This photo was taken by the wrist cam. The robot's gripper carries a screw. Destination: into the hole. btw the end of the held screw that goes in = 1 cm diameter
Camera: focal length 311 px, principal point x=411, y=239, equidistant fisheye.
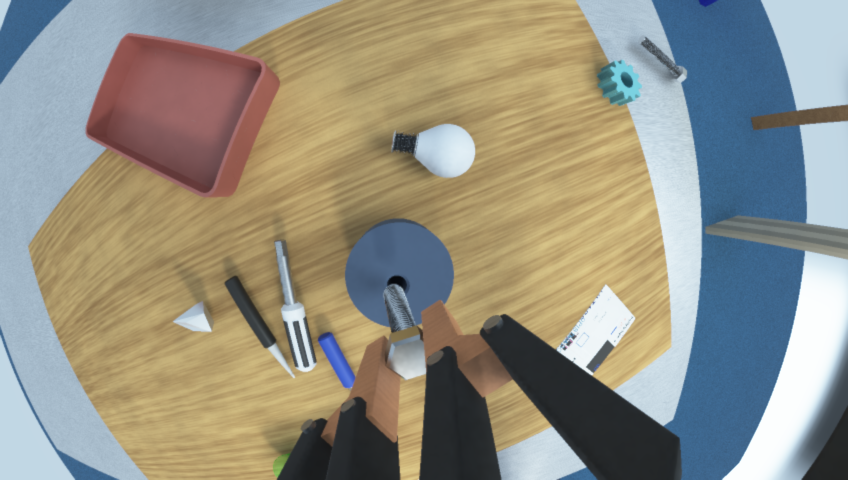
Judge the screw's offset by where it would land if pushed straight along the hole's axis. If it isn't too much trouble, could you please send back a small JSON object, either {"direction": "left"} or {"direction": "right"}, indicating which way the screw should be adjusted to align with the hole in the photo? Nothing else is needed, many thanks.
{"direction": "right"}
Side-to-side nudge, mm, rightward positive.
1.9 mm
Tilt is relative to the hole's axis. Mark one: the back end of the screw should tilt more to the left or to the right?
left
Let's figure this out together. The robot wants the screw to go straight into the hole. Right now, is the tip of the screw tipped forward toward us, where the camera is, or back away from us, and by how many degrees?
Forward toward us, 5 degrees.
